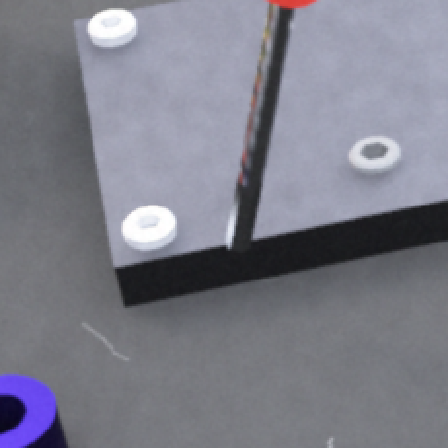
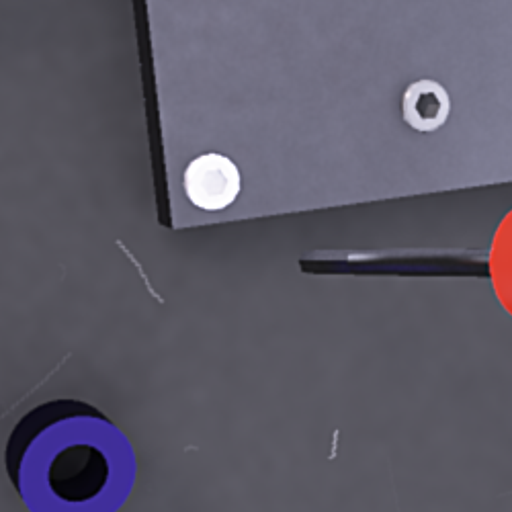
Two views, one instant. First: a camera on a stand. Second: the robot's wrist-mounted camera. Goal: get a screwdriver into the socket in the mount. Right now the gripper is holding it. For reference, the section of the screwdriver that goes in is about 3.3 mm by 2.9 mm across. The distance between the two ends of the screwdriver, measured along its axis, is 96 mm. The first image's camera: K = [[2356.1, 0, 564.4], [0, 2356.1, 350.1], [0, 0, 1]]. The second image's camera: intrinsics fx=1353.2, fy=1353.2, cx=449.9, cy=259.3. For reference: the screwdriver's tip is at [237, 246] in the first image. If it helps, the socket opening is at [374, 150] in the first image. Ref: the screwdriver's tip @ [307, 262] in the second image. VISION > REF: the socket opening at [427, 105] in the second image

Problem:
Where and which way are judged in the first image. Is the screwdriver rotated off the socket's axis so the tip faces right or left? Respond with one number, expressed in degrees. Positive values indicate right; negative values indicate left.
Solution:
-18
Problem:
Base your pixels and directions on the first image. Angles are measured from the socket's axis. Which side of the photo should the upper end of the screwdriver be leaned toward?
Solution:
The left.
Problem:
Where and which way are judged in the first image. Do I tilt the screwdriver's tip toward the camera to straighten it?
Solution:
No.
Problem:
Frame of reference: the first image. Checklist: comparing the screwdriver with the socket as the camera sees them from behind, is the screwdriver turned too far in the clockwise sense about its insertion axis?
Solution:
Yes
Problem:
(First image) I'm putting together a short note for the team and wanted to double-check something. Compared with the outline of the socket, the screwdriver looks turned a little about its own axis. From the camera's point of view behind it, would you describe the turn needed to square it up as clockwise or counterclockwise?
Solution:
Counterclockwise
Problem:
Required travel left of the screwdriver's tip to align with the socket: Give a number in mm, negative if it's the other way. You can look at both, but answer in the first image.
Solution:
-19.8
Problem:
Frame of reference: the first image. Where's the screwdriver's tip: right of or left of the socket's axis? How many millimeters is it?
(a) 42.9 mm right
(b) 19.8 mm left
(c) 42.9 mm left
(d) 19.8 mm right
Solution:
b
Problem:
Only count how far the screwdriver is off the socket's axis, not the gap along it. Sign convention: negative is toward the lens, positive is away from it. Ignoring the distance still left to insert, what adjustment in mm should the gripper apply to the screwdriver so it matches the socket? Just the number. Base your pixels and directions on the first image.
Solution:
19.5
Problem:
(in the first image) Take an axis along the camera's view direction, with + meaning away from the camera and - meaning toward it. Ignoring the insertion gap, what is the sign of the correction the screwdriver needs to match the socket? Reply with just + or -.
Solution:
+
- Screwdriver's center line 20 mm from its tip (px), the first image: [263, 111]
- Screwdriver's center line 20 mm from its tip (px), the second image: [411, 262]
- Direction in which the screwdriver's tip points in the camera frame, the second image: [-0.71, 0.00, 0.71]
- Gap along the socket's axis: 2.9 mm
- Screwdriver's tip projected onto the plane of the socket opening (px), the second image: [299, 259]
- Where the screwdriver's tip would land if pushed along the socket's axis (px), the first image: [241, 264]
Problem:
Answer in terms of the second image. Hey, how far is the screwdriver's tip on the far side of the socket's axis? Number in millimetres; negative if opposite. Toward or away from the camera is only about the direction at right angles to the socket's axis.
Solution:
-15.0
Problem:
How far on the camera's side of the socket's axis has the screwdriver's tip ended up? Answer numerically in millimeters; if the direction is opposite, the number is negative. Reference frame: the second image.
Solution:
15.0
